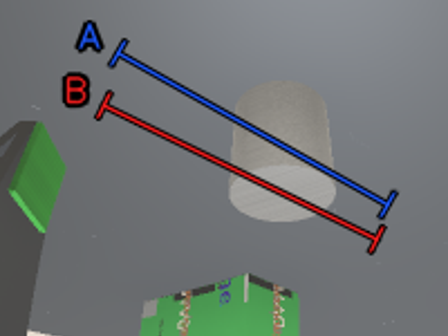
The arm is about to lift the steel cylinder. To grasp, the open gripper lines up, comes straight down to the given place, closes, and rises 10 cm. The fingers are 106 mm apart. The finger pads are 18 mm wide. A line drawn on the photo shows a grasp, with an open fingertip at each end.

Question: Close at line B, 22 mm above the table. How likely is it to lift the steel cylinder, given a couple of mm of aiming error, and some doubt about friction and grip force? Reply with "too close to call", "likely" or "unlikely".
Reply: likely
